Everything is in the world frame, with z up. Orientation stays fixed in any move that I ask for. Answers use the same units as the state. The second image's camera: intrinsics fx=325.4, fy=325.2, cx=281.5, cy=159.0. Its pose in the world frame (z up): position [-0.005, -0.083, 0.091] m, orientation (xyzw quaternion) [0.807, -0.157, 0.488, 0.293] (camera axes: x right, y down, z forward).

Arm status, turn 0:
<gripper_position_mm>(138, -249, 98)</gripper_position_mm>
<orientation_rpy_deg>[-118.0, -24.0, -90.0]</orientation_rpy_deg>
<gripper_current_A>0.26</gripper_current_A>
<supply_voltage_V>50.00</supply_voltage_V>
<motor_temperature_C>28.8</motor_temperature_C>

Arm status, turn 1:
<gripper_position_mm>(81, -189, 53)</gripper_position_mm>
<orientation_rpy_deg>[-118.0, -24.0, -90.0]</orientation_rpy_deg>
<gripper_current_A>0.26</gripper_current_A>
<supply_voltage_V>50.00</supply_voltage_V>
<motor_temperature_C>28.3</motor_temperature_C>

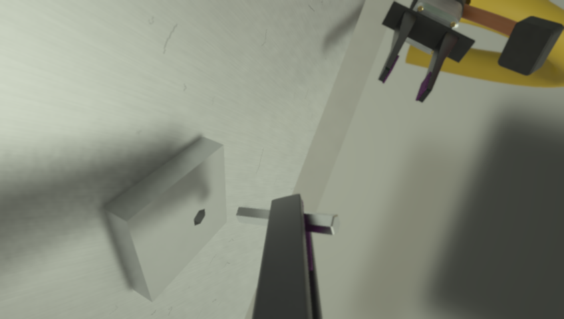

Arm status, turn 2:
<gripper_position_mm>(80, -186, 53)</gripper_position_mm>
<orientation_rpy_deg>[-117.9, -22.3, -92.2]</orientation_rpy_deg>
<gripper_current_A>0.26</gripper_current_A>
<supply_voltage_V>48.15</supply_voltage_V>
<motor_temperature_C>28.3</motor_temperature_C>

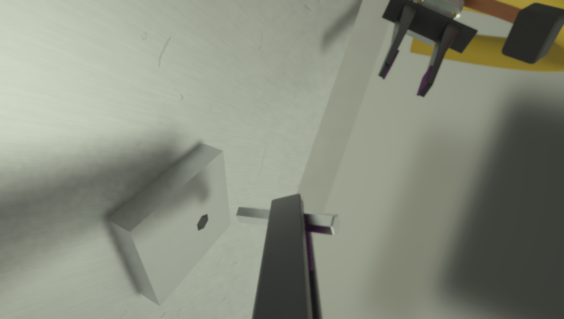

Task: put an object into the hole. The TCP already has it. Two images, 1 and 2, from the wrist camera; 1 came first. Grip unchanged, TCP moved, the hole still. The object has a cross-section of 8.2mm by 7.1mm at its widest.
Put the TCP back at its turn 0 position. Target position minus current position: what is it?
(58, -63, 45)
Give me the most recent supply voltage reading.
48.15 V
